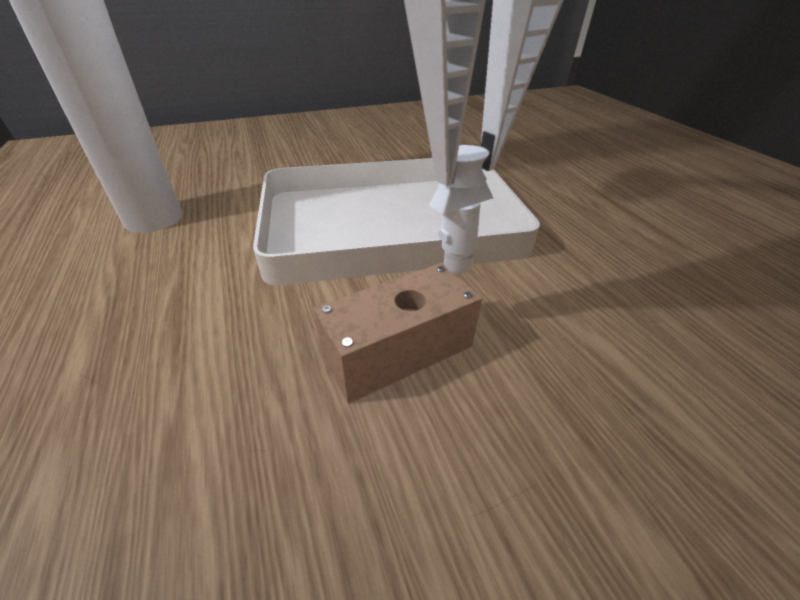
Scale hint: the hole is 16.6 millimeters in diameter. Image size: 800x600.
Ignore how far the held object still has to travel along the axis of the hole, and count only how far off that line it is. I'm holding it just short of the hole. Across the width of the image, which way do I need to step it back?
To the left.
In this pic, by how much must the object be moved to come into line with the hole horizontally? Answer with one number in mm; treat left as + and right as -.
+24 mm
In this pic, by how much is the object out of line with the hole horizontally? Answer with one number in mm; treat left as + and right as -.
-24 mm
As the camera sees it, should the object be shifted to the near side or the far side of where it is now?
the near side
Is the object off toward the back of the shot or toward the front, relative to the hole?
Toward the back
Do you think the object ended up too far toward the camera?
No
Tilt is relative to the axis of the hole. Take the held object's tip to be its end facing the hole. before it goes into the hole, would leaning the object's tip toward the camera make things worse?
yes
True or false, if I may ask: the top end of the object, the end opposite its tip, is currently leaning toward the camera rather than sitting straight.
False
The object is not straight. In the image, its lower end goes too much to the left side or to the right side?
right
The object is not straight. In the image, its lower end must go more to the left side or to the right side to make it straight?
left
